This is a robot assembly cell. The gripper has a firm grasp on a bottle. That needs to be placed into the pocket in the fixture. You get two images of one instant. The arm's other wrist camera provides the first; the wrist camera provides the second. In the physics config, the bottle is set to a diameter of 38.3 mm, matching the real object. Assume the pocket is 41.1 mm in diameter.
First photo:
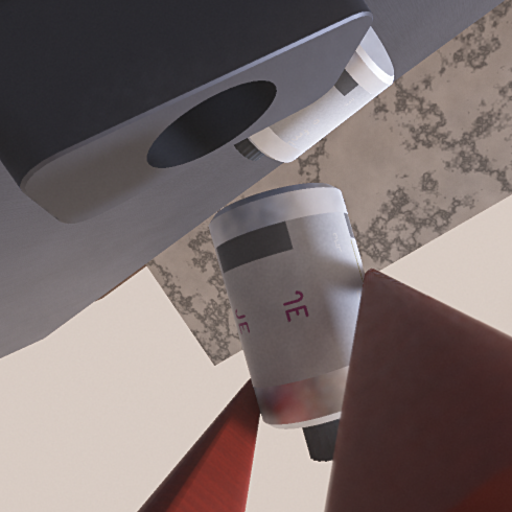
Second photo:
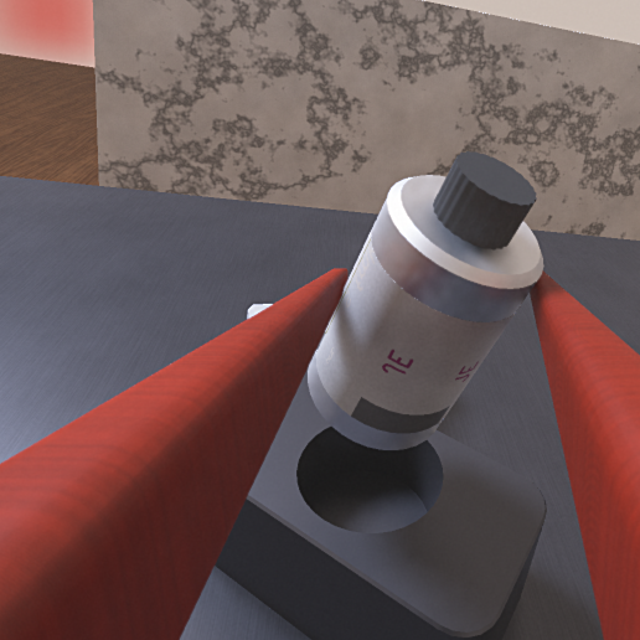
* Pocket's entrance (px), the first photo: (214, 127)
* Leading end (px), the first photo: (274, 204)
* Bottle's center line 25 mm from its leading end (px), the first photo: (298, 288)
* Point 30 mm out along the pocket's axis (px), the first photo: (273, 218)
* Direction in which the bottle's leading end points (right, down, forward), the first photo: [-0.28, -0.96, 0.03]
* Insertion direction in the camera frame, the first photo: [-0.54, -0.84, -0.09]
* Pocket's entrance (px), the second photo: (372, 468)
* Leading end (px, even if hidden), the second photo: (376, 389)
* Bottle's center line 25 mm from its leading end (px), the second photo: (412, 325)
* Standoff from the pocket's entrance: 26.7 mm
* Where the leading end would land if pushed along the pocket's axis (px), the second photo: (363, 466)
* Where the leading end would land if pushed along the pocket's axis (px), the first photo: (221, 122)

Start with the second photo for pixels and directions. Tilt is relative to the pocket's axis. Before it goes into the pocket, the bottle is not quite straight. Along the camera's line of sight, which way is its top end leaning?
Toward the camera

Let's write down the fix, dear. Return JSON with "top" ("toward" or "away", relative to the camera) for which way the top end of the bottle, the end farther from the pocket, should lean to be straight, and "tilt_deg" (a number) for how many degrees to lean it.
{"top": "away", "tilt_deg": 10}

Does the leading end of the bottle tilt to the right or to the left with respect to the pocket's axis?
Left

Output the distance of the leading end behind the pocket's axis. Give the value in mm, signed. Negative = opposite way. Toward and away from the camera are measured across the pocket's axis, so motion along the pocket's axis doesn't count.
0.5

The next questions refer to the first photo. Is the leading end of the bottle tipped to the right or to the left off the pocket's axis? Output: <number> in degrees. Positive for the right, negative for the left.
17

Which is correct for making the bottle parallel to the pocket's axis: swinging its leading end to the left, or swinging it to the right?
Left
